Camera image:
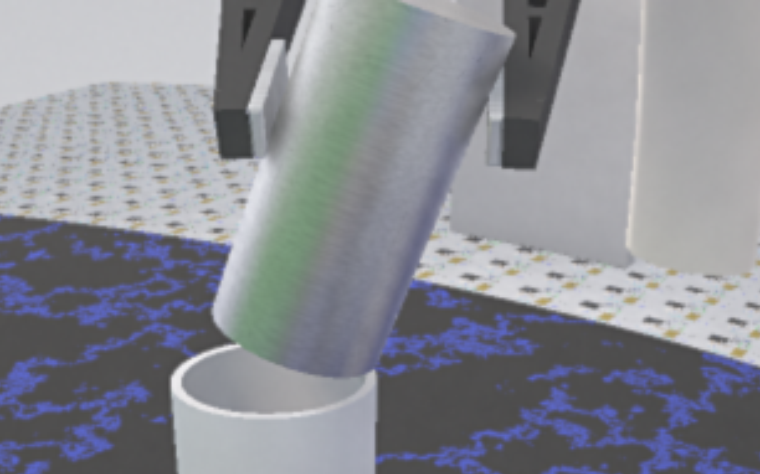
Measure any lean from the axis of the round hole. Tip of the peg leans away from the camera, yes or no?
Yes
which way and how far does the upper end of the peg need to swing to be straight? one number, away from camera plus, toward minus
+5°
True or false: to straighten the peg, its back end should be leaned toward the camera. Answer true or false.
false
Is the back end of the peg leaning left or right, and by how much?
Right, 19°
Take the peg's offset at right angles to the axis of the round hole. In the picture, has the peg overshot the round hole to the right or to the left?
It has overshot to the right.
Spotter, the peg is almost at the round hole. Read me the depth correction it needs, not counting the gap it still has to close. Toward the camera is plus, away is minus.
-3 mm
